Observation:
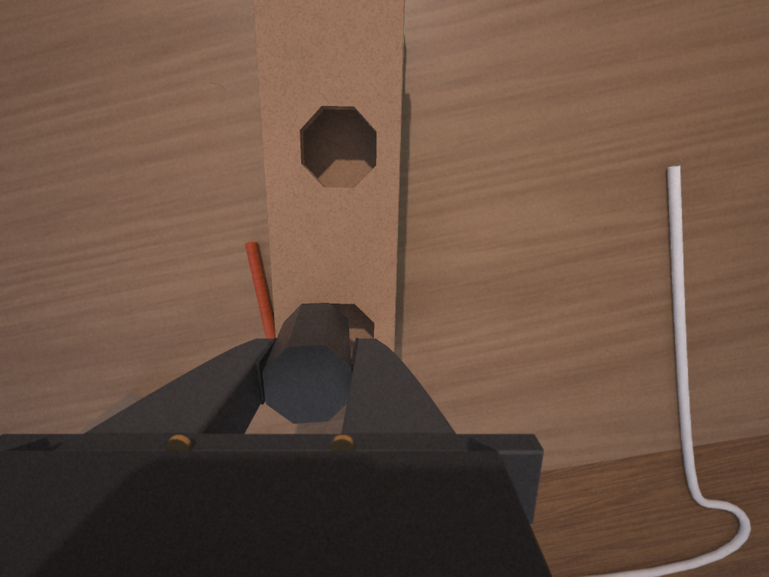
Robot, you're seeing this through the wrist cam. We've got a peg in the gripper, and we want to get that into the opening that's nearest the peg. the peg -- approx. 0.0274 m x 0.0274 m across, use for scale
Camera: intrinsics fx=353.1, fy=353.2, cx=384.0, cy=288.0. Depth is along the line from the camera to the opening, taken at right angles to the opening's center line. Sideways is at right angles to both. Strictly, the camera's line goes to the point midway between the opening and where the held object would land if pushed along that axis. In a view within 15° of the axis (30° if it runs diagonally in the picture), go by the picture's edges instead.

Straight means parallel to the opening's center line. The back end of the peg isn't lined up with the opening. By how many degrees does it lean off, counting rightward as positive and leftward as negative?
+6°
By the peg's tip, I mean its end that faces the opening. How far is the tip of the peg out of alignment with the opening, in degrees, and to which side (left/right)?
6 degrees, left
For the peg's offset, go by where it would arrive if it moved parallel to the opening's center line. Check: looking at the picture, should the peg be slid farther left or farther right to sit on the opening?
Farther right
